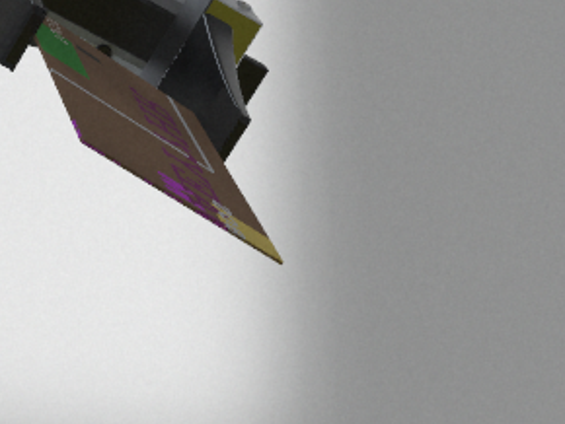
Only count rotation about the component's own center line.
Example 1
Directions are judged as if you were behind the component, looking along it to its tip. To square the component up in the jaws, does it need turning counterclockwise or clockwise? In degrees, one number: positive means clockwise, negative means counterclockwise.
6
